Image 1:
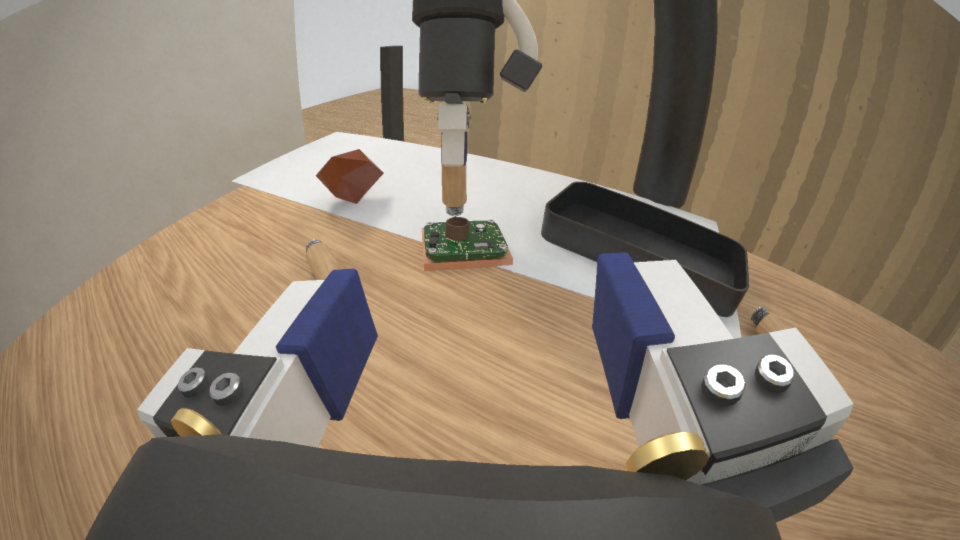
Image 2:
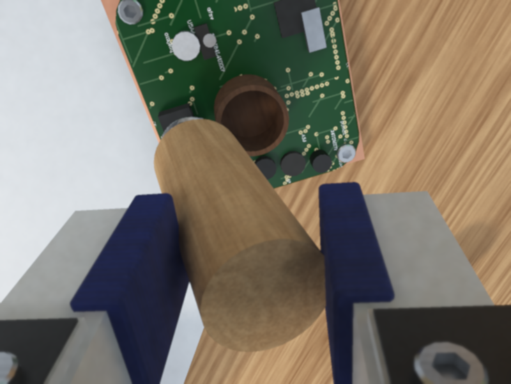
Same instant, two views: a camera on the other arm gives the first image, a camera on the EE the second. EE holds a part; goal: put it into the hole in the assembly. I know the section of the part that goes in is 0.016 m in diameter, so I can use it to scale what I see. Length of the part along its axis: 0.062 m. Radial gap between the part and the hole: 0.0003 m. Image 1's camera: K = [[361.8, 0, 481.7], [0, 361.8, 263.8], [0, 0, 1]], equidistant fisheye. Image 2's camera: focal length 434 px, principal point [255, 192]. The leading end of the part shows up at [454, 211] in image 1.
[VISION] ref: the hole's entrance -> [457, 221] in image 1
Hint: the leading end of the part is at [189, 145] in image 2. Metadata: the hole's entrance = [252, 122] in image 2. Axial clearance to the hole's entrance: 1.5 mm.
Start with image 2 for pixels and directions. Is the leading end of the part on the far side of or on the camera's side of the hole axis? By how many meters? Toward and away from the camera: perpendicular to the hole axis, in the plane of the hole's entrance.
0.003 m to the far side
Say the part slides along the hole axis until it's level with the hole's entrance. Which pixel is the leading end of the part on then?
[189, 143]
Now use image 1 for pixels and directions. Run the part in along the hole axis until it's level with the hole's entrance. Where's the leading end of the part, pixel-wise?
[454, 213]
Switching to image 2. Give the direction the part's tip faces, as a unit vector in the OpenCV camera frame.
[-0.31, -0.43, 0.85]
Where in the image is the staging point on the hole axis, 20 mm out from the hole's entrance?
[263, 150]
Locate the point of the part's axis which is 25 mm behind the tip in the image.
[210, 185]
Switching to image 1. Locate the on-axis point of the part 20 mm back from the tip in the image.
[454, 191]
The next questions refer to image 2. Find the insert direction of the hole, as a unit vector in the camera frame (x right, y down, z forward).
[-0.12, -0.45, 0.88]
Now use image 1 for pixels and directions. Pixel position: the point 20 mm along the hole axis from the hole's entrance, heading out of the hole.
[457, 199]
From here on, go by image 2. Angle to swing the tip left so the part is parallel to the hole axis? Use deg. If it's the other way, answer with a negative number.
-11
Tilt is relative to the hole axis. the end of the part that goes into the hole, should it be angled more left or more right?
right
